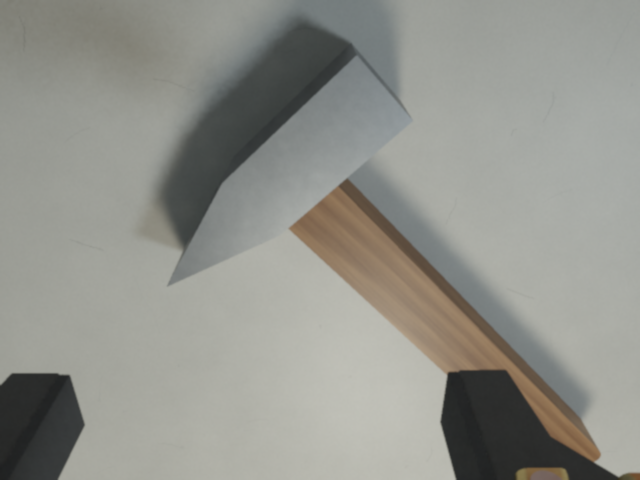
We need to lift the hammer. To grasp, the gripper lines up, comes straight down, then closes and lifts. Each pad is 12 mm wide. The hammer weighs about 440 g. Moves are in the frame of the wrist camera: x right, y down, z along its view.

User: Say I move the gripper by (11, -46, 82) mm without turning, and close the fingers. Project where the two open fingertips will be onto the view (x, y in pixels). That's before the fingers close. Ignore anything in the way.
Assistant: (223, 186) and (416, 185)

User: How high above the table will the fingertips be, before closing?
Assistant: 15 mm

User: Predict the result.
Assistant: A finger hits the hammer on the way in.

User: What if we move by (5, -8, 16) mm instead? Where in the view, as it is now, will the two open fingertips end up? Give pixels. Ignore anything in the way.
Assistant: (137, 336) and (448, 334)

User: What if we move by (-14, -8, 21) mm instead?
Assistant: (57, 335) and (354, 333)

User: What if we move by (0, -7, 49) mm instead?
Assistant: (162, 320) and (400, 318)

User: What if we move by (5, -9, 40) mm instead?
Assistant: (172, 316) and (426, 314)
